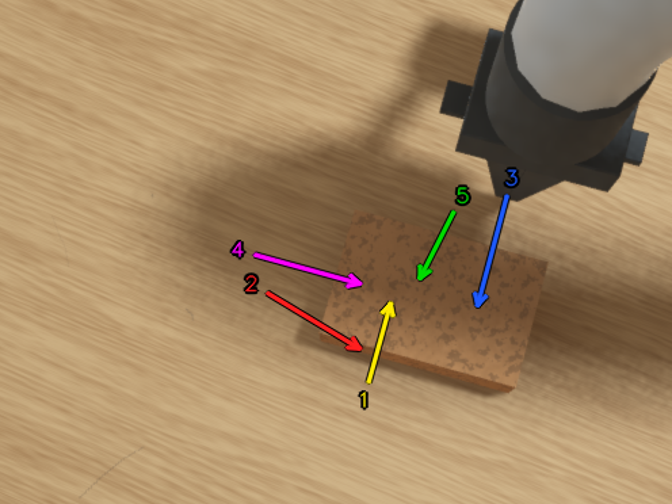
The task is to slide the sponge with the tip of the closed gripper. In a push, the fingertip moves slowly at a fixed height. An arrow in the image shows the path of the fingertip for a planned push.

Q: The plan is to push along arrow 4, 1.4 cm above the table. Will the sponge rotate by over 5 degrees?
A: No
